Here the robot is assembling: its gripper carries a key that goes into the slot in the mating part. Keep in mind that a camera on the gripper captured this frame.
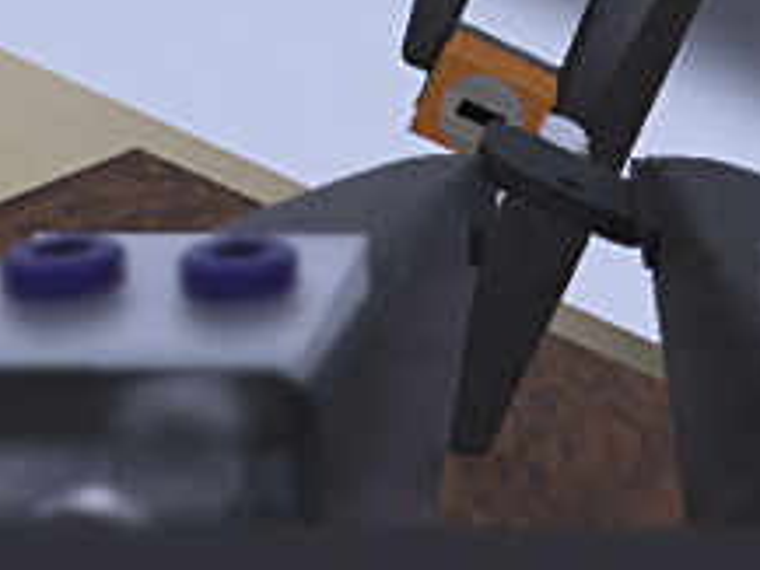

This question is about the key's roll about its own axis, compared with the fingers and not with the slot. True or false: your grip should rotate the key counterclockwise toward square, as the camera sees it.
True
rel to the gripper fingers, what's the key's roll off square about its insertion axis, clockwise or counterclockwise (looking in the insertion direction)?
clockwise
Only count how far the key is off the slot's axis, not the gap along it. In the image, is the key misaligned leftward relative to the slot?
No
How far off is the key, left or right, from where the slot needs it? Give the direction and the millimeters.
13.0 mm right
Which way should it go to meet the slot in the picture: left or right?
Left
